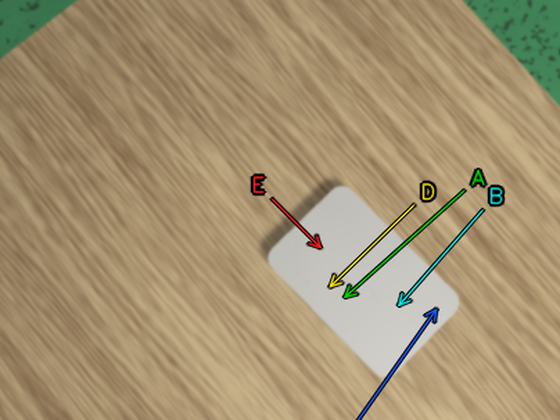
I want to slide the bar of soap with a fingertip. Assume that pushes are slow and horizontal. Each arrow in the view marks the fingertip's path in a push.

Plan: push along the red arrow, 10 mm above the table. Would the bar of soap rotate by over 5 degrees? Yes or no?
No
